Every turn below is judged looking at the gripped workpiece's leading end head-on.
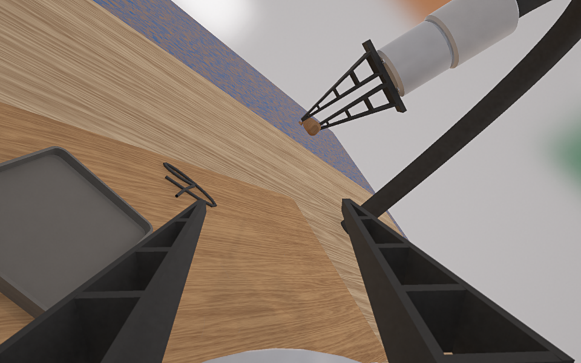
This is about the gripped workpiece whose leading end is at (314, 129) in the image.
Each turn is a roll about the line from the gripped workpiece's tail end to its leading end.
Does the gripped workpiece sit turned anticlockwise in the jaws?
yes

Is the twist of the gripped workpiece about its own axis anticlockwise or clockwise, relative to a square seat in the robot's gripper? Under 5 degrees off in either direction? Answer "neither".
anticlockwise
